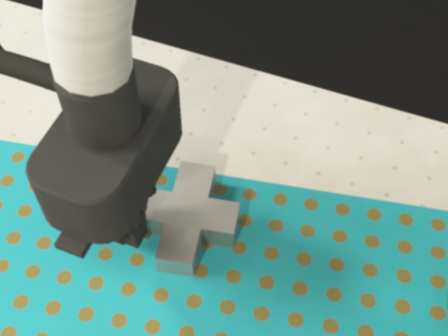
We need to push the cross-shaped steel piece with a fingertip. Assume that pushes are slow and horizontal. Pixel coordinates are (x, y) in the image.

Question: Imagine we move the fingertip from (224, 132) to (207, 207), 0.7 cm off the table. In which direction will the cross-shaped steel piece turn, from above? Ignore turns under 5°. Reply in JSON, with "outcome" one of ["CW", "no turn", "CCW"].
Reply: {"outcome": "CW"}
